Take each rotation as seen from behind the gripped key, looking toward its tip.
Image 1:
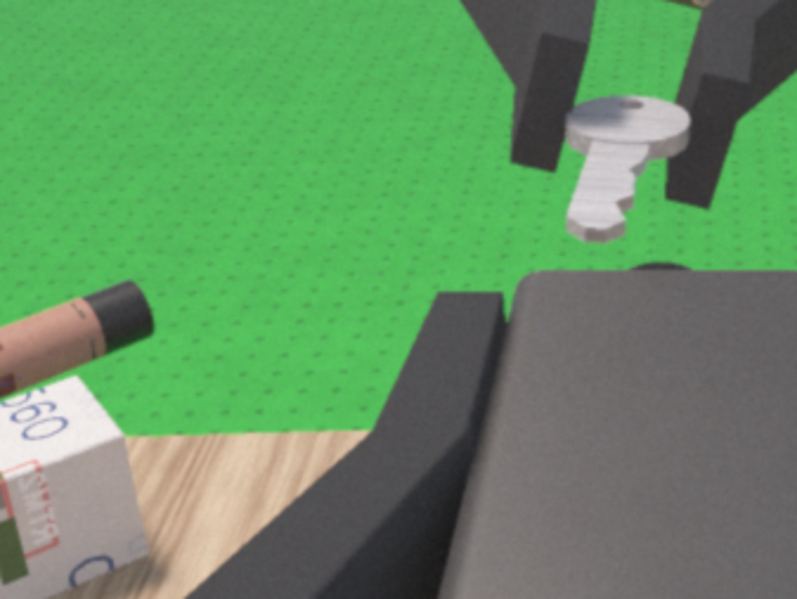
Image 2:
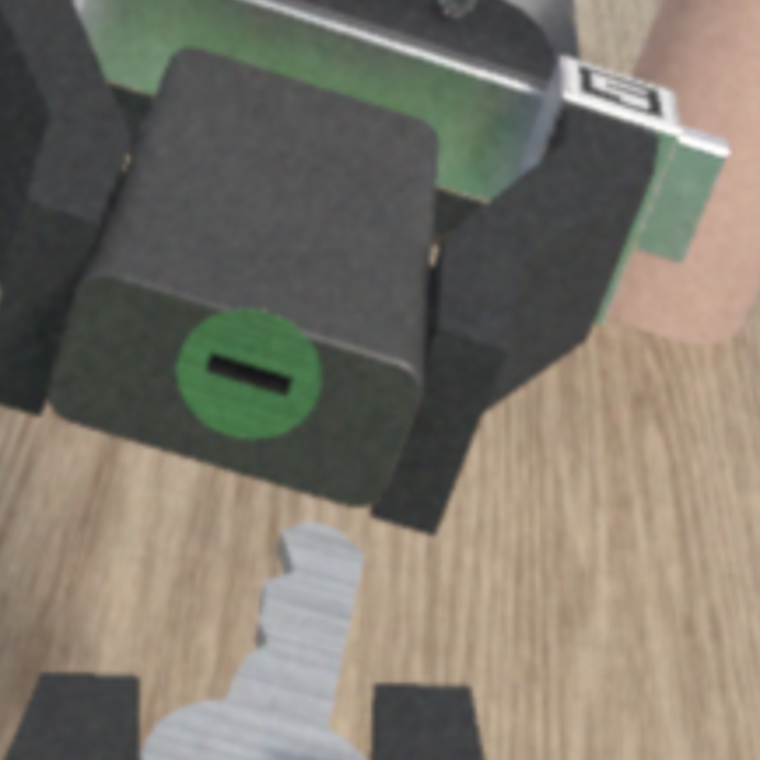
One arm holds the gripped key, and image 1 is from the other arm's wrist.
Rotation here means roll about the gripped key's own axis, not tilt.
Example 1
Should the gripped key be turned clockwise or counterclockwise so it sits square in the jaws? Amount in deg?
counterclockwise, 13.0°

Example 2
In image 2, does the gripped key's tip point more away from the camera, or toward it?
away
